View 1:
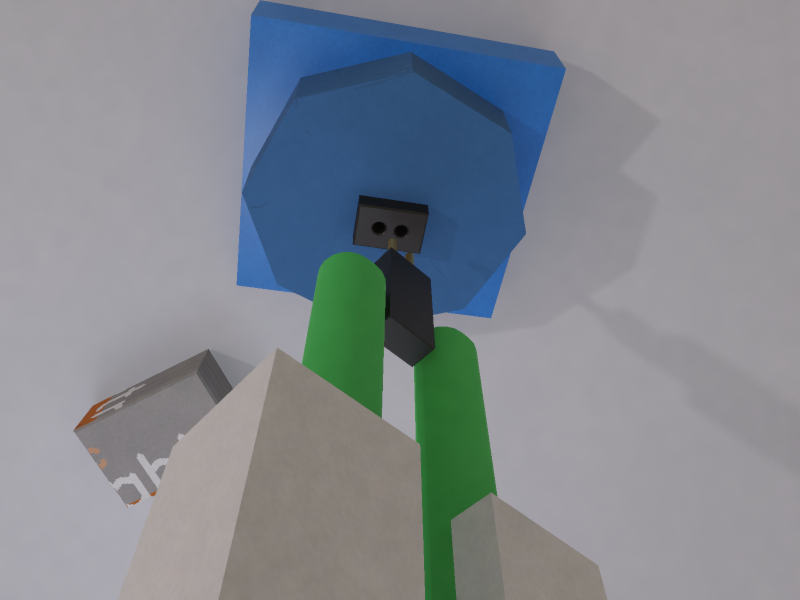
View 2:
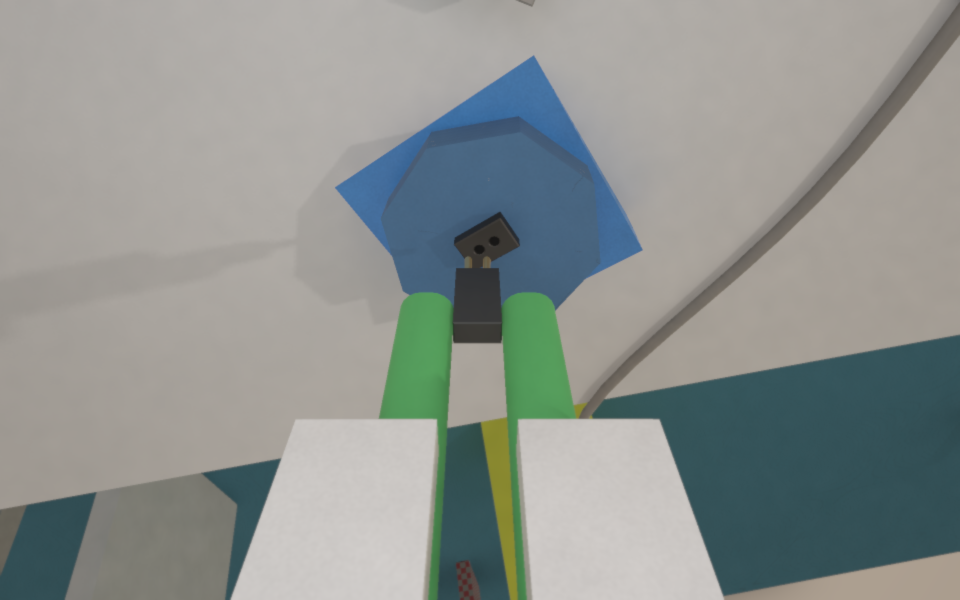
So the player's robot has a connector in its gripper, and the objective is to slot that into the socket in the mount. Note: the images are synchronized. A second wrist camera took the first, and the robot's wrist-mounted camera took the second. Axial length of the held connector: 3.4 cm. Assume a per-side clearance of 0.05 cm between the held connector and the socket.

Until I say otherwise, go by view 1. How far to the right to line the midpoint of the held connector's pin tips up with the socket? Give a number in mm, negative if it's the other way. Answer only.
-2.3
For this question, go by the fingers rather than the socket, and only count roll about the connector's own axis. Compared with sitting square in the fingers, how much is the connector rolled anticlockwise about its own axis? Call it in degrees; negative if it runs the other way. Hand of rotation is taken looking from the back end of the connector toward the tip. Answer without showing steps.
0
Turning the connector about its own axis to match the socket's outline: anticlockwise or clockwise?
Anticlockwise
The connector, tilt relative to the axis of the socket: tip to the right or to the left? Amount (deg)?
1° right
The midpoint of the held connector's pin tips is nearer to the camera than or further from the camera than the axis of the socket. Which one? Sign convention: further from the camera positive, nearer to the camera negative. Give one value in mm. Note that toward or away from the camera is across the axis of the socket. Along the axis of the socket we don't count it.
1.2
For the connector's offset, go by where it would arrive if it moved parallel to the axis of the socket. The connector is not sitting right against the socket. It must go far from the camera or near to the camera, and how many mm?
Near to the camera, by 1.2 mm.
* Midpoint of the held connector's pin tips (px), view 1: [401, 249]
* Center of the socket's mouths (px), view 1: [390, 230]
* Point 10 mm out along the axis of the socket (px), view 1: [390, 253]
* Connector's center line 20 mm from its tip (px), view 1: [401, 300]
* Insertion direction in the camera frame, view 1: [-0.02, -0.57, 0.82]
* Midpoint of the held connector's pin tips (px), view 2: [477, 259]
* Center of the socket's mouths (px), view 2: [486, 246]
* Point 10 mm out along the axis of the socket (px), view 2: [486, 263]
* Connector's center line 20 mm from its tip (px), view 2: [477, 300]
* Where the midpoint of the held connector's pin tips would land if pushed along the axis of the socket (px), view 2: [478, 248]
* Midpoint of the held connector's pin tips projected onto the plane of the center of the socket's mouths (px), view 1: [400, 234]
